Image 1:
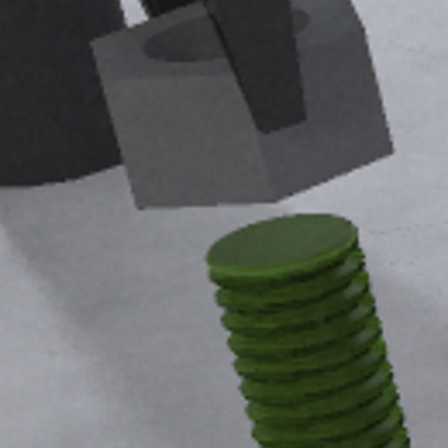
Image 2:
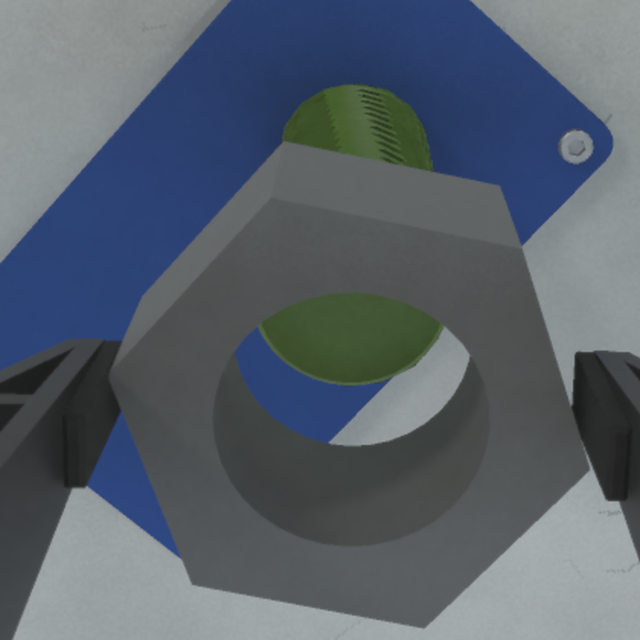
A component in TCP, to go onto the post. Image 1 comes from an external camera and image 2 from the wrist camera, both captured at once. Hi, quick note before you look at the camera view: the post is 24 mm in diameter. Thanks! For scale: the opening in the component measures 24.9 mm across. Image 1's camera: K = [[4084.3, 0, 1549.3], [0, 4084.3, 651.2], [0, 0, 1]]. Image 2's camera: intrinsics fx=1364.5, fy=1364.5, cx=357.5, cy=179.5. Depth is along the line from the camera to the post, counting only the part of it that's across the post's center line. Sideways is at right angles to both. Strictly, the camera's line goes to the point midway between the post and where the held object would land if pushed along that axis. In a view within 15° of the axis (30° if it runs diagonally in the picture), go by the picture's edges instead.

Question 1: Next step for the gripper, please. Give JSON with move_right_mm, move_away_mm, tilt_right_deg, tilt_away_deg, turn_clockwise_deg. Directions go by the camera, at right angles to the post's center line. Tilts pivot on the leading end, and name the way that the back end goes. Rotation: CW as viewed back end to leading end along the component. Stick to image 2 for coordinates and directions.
{"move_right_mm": -0.3, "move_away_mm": 0.0, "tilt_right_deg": 0, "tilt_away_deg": 0, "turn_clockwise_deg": 0}
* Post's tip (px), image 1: (280, 239)
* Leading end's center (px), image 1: (259, 160)
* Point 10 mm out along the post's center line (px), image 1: (264, 178)
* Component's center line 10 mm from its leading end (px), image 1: (243, 99)
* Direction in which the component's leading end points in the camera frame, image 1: [0.10, 0.89, 0.45]
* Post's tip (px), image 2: (350, 294)
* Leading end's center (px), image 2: (352, 337)
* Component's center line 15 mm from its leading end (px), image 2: (351, 397)
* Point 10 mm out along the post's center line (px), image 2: (349, 327)
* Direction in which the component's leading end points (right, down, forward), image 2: [0.00, -0.27, 0.96]
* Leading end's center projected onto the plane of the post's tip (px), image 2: (353, 294)
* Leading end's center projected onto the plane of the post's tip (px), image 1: (279, 238)
